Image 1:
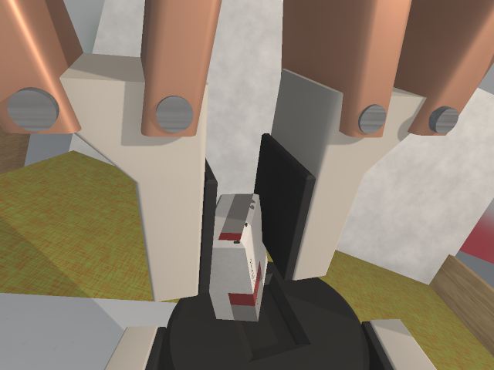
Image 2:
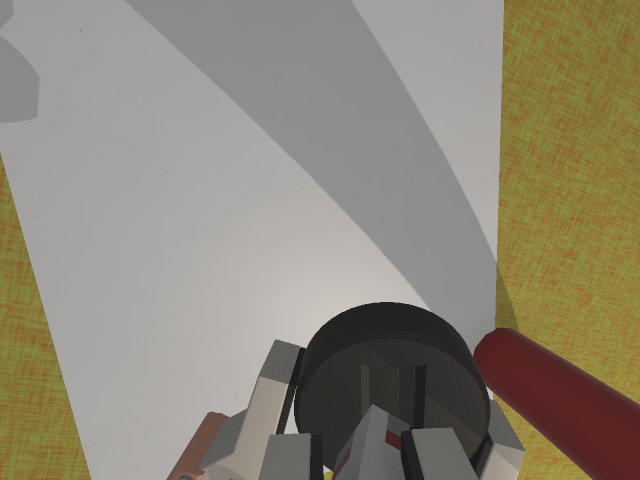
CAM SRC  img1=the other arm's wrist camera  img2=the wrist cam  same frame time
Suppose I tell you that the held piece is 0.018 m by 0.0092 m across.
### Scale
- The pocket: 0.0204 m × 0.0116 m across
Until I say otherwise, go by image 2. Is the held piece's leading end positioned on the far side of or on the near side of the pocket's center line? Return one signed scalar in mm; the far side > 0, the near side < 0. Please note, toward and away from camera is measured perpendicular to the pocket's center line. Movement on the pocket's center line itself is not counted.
+0.3
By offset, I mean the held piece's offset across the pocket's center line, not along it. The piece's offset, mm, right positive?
-5.4 mm
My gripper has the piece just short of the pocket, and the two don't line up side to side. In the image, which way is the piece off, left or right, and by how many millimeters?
Left, 5.4 mm
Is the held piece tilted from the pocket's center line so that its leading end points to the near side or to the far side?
far side
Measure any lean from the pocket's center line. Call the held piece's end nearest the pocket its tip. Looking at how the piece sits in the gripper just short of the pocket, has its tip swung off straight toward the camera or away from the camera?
Its tip has swung 2° away from the camera.
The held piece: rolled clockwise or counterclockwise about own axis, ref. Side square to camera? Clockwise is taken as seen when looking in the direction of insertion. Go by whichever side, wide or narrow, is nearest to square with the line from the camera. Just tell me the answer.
clockwise
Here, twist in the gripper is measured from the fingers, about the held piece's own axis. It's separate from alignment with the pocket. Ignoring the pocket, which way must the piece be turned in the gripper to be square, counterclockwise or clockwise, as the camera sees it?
It must be turned counterclockwise in the gripper.
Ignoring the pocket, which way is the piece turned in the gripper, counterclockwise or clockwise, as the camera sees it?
It's turned clockwise in the gripper.
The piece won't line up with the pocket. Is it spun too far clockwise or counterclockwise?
It's spun 28° too far clockwise.
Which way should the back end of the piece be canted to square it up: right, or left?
It should be canted right.
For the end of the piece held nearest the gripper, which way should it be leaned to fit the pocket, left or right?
right
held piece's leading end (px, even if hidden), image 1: [244, 290]
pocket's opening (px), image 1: [262, 311]
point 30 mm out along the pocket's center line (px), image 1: [269, 215]
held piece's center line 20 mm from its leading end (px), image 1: [232, 224]
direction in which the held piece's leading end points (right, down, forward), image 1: [0.13, 0.86, 0.49]
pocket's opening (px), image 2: [392, 405]
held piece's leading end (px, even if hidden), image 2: [372, 437]
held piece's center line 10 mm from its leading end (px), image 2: [366, 473]
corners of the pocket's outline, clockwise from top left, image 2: [369, 371], [417, 371], [415, 438], [369, 437]
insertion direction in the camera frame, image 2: [0.08, -0.32, 0.94]
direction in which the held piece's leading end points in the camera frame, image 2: [0.24, -0.30, 0.92]
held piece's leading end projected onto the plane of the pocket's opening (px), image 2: [371, 407]
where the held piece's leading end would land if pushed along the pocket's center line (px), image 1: [243, 318]
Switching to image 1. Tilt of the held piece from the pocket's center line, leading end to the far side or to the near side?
far side
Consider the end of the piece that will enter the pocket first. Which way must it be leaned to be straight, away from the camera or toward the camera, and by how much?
Toward the camera, 2°
